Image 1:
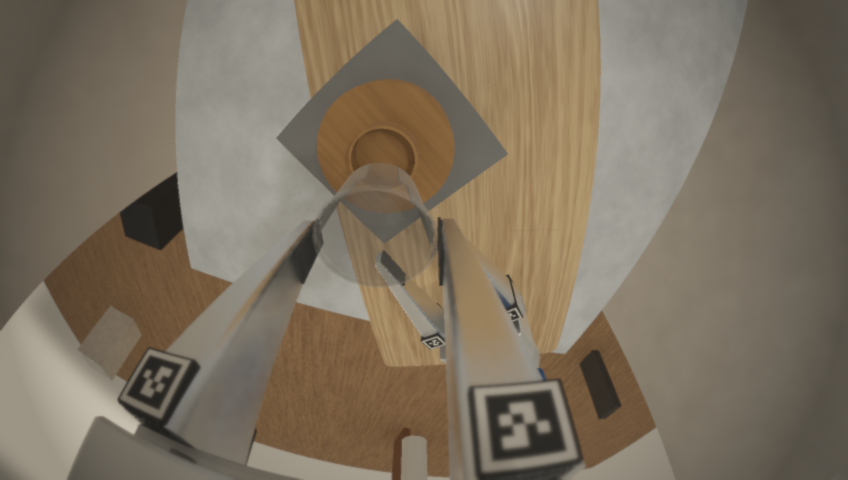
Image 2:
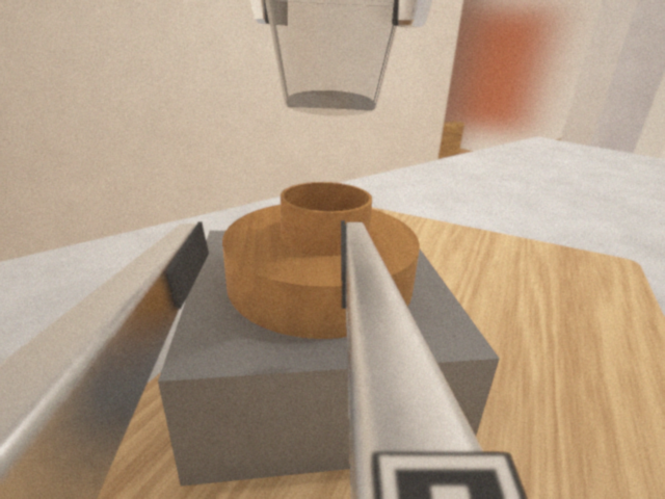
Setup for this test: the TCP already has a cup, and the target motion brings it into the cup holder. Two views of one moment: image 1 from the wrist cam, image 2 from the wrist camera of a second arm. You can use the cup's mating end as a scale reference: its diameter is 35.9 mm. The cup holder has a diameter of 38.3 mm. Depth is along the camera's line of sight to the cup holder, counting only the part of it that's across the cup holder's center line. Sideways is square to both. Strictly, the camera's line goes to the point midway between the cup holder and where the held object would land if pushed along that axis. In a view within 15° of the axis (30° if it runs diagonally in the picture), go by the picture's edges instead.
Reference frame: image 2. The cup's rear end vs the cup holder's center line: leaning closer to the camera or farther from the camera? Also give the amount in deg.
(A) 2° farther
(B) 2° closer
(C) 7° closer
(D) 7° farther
C

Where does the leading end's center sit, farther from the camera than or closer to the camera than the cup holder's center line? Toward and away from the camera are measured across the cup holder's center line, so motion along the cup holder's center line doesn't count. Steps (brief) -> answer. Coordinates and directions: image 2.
Image 2: leading end at (330, 102), cup holder at (326, 195)
Image 1: leading end at (380, 196), cup holder at (382, 160)
Let g be the gap along the axis, d the offset away from image 2's camera, and s the offset to the right in image 2
s ≈ 0.3 mm
In image 2 it looks 35.6 mm out along the axis: 0.94 g + 0.33 d = 35.6
In image 1 it looks 5.9 mm across the axis (right is positive): -0.84 d + 0.54 s = 5.9
Solving: g = 40.3 mm, d = -6.8 mm
So: closer
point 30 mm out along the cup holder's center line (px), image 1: (374, 178)
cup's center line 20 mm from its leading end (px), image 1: (377, 220)
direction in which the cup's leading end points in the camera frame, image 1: [-0.05, -0.62, 0.78]
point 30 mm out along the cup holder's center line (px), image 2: (328, 126)
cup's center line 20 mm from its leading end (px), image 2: (332, 45)
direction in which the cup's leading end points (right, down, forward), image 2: [-0.04, 0.83, 0.56]
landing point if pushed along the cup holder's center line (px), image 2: (327, 200)
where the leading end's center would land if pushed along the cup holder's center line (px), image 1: (389, 168)

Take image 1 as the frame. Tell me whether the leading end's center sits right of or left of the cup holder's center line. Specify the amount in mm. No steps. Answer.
5.7 mm right

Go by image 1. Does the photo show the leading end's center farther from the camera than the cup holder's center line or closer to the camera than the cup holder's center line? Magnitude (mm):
3.7 mm farther
